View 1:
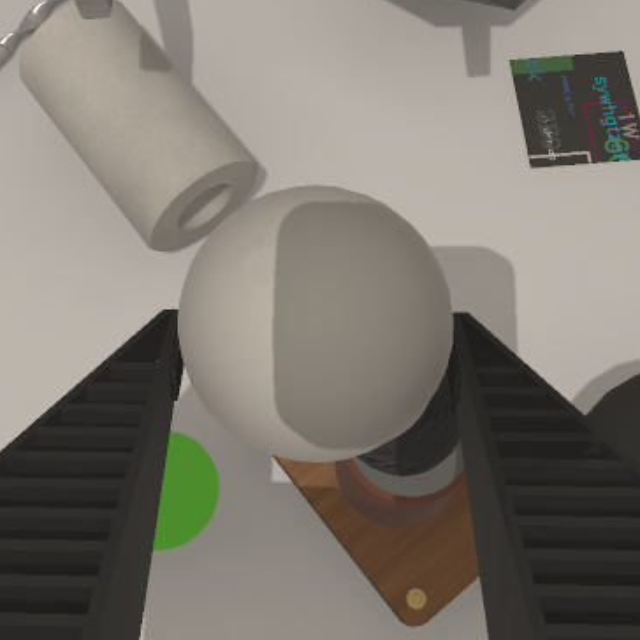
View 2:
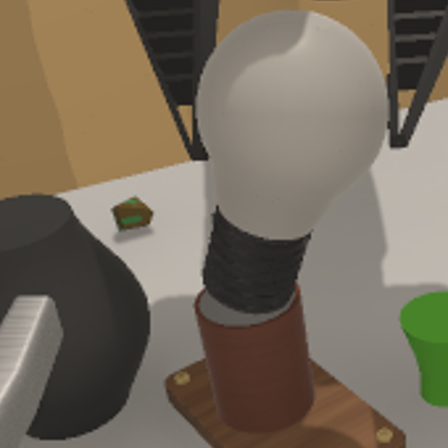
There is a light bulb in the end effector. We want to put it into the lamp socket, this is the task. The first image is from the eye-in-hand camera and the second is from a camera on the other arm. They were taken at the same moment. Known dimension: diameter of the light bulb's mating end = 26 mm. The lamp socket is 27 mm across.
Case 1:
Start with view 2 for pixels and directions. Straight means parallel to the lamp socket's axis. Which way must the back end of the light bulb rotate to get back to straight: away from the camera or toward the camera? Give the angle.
Away from the camera, 10°

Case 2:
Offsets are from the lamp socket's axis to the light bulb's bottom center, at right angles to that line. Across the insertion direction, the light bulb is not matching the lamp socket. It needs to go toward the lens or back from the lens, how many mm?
Back from the lens, 2.1 mm.

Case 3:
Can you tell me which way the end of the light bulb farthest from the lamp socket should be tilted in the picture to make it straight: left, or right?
Left
